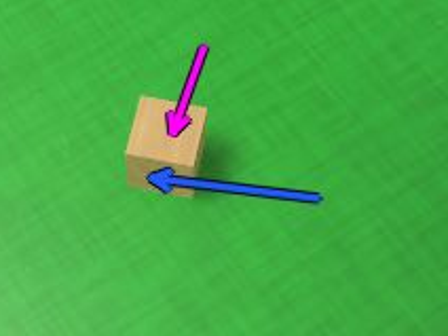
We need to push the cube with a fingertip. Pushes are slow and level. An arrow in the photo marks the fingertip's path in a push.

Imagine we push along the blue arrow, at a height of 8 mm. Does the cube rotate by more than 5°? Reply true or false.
true
